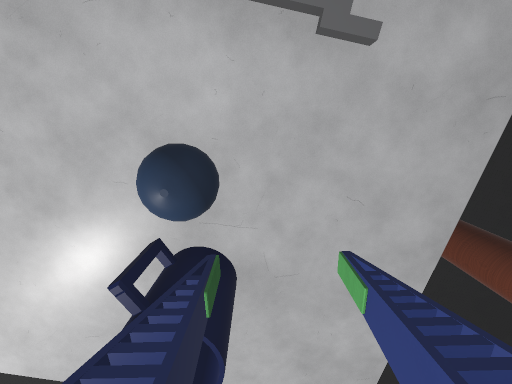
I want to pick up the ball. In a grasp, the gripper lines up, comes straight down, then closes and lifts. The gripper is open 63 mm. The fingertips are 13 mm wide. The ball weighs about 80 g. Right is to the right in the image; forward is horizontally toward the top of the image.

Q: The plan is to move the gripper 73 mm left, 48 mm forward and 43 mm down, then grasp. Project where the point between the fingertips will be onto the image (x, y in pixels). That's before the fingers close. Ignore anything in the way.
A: (165, 163)

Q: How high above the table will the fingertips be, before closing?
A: 60 mm

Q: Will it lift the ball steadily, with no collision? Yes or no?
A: No

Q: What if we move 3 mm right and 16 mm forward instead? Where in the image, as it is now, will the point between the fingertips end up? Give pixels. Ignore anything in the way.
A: (285, 235)

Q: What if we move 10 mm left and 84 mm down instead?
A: (258, 208)

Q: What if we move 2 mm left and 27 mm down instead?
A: (270, 238)

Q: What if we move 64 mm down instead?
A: (270, 217)

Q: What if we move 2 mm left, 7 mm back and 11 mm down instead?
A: (273, 263)

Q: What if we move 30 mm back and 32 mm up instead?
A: (284, 369)

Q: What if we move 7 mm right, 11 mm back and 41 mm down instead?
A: (281, 243)

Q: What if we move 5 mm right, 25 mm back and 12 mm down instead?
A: (283, 287)
